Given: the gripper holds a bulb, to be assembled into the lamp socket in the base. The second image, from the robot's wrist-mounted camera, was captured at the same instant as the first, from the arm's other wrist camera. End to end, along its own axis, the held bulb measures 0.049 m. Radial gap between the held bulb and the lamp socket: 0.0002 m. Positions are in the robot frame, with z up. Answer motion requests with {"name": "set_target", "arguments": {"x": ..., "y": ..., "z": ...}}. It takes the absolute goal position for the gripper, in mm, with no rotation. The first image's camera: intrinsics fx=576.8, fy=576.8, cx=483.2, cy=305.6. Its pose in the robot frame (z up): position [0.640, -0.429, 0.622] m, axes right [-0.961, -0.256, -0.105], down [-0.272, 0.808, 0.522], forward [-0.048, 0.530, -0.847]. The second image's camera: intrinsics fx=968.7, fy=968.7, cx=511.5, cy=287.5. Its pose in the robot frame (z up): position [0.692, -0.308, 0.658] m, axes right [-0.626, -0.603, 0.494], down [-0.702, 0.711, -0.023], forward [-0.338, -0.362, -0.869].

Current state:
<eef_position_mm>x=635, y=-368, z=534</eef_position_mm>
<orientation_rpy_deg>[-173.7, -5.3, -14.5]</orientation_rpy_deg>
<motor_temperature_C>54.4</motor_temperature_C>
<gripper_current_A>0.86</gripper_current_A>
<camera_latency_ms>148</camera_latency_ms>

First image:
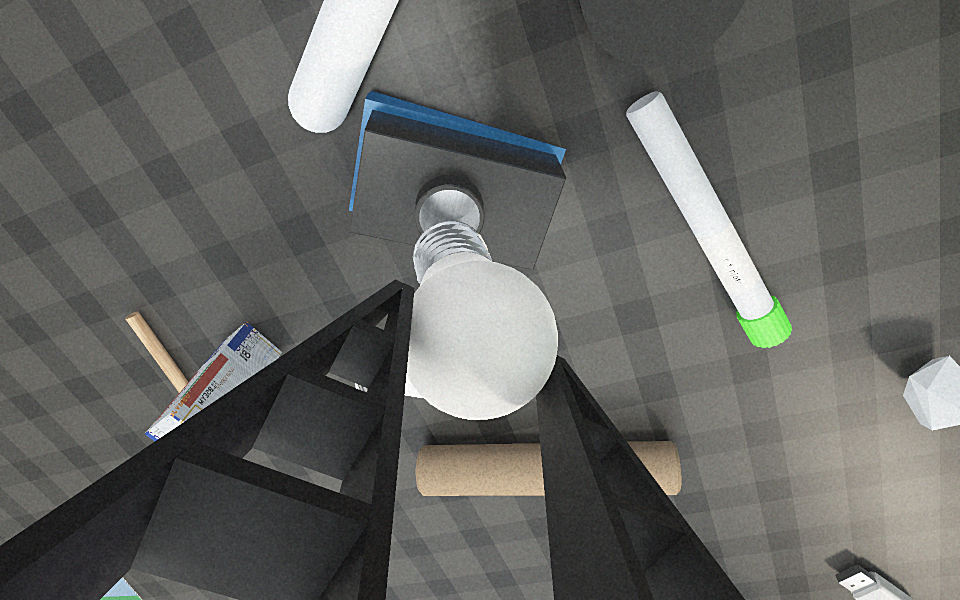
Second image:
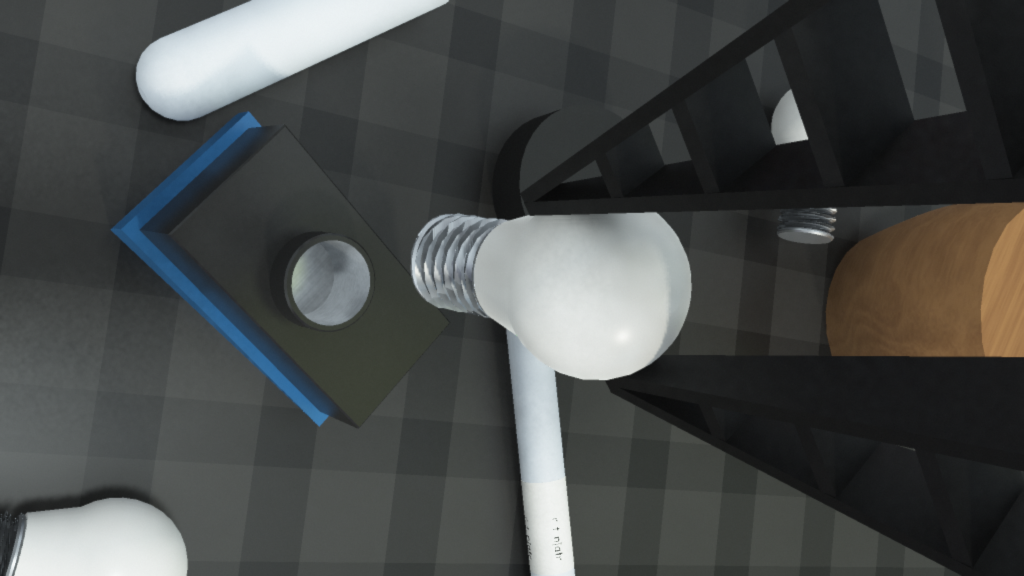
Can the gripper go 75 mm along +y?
{"name": "set_target", "arguments": {"x": 635, "y": -293, "z": 534}}
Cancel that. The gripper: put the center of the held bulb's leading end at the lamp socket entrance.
{"name": "set_target", "arguments": {"x": 639, "y": -360, "z": 498}}
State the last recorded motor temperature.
54.4 C
